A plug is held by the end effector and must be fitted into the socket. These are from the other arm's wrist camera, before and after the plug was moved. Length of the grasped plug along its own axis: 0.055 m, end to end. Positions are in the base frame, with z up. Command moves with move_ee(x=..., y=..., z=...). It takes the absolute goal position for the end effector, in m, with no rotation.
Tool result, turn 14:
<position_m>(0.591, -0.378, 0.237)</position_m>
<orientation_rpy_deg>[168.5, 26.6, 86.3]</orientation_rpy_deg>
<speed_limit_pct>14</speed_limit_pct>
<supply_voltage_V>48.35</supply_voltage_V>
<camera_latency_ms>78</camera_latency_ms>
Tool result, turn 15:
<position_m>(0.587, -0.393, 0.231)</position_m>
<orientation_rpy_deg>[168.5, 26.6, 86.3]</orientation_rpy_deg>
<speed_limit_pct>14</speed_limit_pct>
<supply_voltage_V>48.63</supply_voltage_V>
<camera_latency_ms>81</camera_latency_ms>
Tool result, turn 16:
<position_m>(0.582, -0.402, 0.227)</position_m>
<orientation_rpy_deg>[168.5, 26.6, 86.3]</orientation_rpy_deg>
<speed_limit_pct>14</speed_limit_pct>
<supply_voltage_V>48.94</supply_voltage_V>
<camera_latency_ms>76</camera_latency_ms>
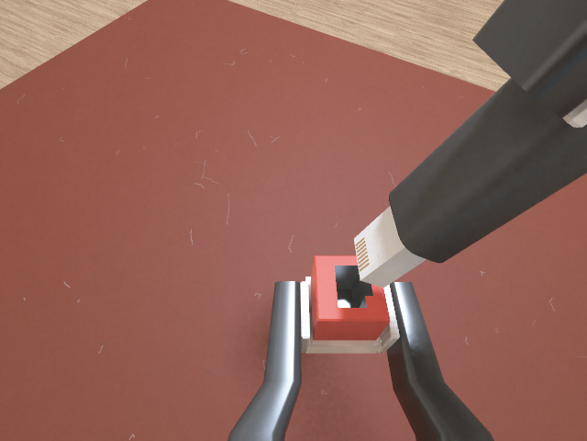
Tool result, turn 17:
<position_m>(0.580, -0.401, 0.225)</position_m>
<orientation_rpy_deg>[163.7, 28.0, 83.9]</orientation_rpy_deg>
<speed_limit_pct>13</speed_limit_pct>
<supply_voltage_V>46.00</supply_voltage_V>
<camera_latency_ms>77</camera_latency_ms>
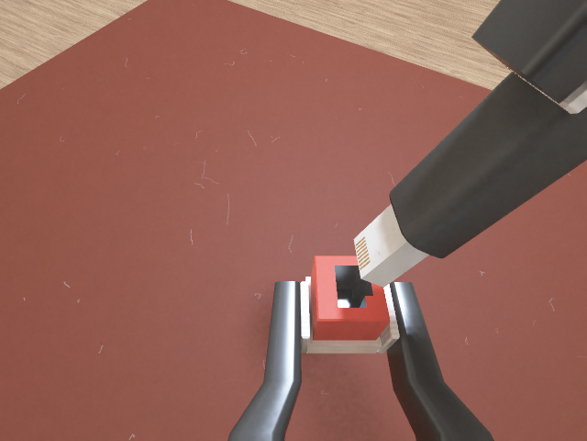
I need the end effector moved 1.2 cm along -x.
move_ee(x=0.568, y=-0.401, z=0.225)
